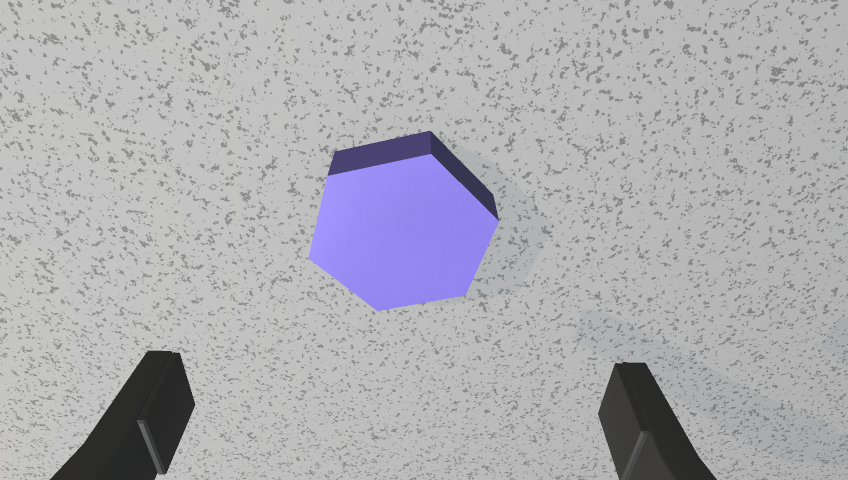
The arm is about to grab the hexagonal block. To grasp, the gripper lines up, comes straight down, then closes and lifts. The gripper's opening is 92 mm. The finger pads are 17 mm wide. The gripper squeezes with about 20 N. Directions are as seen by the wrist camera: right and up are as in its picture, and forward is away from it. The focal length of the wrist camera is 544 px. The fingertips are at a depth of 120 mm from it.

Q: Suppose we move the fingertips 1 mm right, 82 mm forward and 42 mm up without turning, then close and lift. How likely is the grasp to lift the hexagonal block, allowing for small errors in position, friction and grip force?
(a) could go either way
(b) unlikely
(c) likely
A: c

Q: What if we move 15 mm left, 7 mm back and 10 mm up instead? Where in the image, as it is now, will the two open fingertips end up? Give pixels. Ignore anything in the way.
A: (101, 340) and (544, 351)

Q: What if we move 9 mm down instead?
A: (188, 418) and (605, 427)
